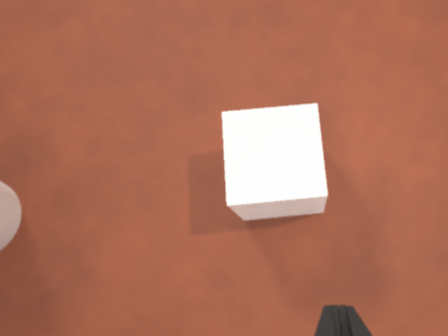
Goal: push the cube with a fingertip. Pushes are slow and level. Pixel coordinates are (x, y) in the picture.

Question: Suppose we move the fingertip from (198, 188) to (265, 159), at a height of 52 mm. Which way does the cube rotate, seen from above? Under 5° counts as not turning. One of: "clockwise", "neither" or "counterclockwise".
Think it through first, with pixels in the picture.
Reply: In the picture, it goes mostly right.
The center of mass is at (277, 166). Projected to the push's height, it's at (274, 157).
The push's line passes through the center of mass.
Pushing right, through the center of mass, slides it with almost no turn.
Answer: neither
